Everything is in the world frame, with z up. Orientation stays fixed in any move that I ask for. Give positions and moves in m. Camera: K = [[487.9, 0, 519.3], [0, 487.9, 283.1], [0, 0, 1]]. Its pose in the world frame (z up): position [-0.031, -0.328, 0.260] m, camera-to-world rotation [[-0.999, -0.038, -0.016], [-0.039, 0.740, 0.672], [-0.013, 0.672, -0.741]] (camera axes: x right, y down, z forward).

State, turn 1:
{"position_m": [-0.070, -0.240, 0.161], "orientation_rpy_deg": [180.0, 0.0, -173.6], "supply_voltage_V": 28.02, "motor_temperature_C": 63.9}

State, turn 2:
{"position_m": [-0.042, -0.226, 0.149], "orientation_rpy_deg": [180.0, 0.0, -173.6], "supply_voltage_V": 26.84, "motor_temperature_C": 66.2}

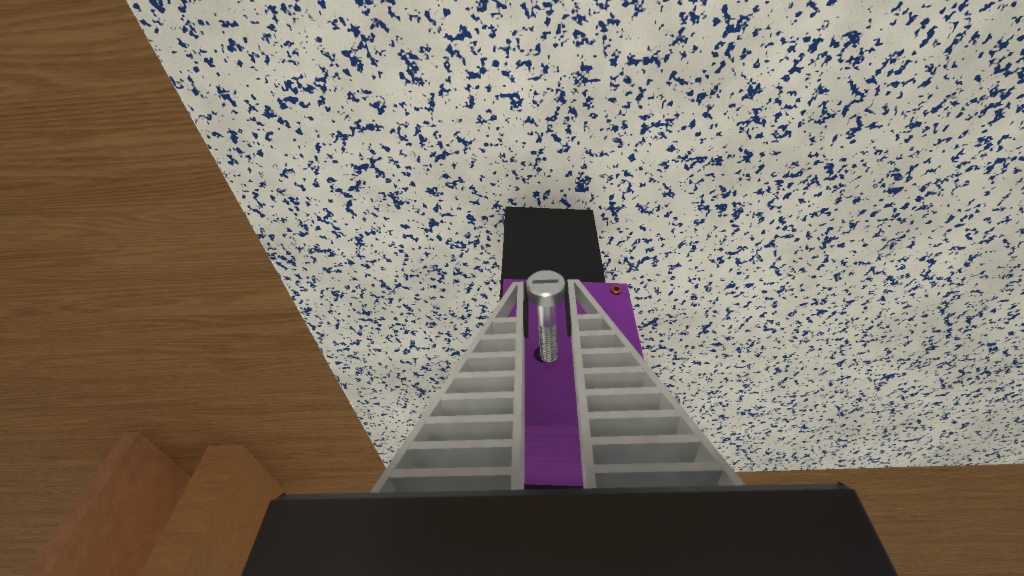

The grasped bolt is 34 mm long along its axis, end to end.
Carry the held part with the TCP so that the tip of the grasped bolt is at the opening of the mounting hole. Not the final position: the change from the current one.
[0.002, 0.001, -0.002]
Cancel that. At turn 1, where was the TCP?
[-0.070, -0.240, 0.161]
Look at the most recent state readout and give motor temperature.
66.2 C
